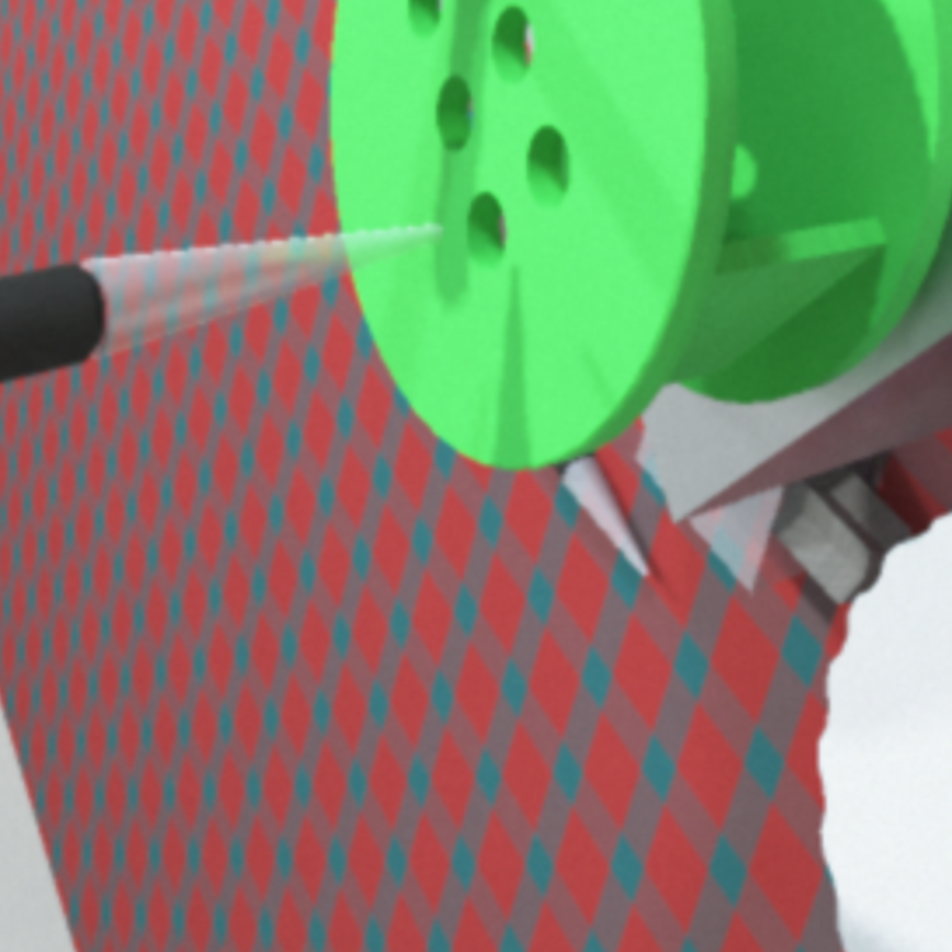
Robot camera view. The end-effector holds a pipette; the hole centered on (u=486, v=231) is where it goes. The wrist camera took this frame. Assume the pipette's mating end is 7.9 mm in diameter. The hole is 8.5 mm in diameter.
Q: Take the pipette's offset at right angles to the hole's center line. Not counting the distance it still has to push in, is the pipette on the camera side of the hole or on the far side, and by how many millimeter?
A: On the camera side, 6.8 mm.
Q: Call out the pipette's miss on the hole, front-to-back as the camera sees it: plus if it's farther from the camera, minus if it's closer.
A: -6.8 mm
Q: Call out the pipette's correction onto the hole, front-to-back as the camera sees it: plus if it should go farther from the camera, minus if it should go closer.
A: +6.8 mm
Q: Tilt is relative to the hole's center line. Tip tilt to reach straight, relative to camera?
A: 2° toward the camera.
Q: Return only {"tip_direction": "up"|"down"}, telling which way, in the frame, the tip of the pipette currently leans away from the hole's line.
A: {"tip_direction": "up"}
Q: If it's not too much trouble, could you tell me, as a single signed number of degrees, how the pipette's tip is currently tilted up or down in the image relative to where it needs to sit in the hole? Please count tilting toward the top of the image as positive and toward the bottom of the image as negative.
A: +4°
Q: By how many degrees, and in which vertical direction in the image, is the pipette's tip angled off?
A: 4° up
